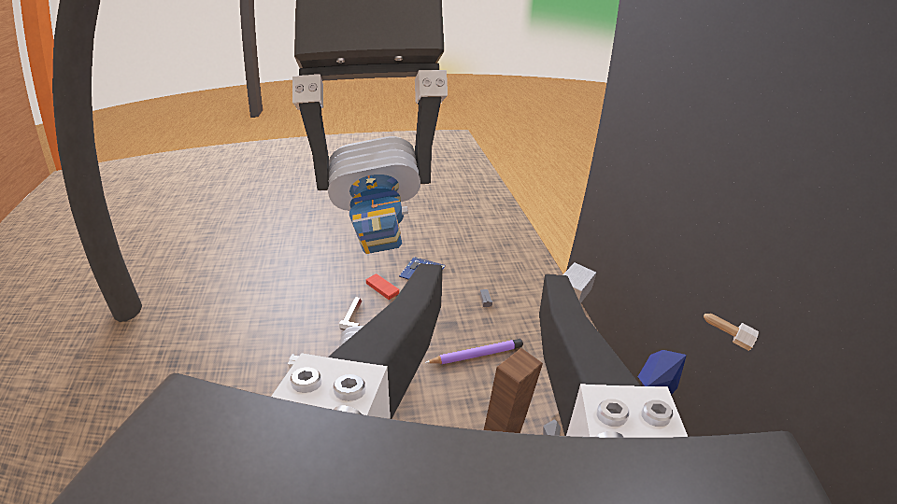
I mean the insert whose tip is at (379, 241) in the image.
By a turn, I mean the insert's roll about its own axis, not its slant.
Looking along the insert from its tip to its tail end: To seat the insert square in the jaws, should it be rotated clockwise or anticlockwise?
Clockwise
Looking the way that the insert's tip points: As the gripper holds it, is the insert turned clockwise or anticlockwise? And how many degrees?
10° clockwise
